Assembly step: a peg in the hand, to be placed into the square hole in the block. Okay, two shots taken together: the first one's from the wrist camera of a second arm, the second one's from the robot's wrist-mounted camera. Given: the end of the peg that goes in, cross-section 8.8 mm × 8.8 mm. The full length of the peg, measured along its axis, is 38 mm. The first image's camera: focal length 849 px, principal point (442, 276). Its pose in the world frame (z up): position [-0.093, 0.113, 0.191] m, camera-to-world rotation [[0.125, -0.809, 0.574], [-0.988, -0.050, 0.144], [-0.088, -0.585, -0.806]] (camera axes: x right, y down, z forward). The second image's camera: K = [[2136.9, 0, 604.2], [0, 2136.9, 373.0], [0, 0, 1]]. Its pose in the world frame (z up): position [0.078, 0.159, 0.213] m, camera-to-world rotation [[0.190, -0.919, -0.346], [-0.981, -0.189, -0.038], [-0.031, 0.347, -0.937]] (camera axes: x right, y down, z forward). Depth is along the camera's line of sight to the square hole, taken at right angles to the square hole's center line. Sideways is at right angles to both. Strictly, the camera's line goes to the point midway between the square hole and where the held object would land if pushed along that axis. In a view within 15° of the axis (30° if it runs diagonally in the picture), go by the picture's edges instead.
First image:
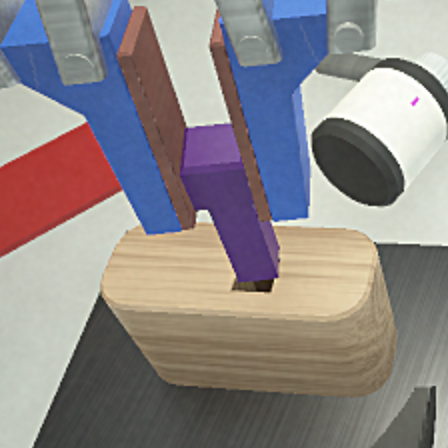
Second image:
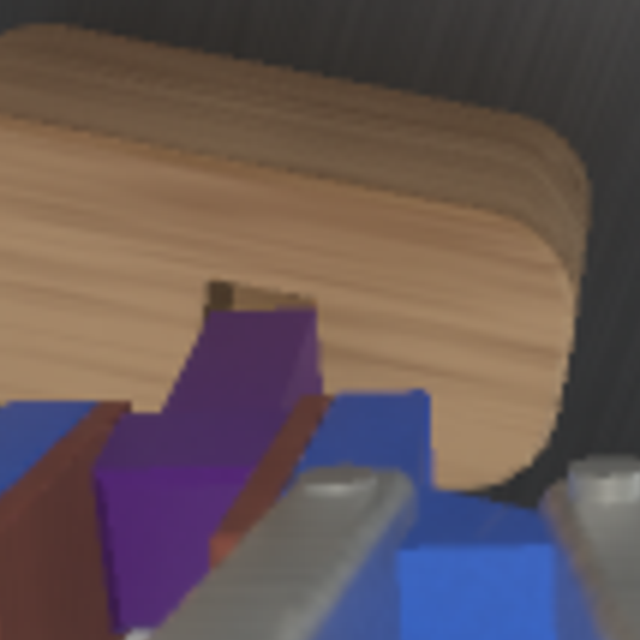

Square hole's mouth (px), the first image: (255, 274)
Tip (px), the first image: (259, 264)
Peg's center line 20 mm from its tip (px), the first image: (237, 206)
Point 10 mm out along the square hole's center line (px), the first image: (243, 247)
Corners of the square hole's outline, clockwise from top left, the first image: (241, 257), (279, 259), (270, 292), (230, 290)
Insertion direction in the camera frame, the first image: [0.09, 0.59, 0.81]
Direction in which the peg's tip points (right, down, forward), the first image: [0.05, 0.58, 0.81]
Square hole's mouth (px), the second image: (253, 340)
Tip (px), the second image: (268, 359)
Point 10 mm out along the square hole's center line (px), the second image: (230, 380)
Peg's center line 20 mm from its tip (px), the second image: (230, 452)
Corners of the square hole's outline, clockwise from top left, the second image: (207, 280), (313, 300), (298, 398), (194, 378)
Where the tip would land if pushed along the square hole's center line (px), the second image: (276, 343)
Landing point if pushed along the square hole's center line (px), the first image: (264, 274)

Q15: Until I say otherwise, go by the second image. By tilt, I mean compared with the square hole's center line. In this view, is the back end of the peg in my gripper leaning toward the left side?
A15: No

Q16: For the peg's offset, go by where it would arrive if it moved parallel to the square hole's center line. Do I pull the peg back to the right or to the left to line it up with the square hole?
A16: left

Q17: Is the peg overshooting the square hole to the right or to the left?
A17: right

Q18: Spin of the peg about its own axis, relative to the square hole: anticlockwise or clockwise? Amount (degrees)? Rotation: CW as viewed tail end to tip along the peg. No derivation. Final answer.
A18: 13 degrees anticlockwise

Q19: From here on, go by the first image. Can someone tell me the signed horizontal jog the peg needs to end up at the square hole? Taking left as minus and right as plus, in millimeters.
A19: -1.7 mm

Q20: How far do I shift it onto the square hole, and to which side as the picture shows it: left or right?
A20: 1.7 mm to the left
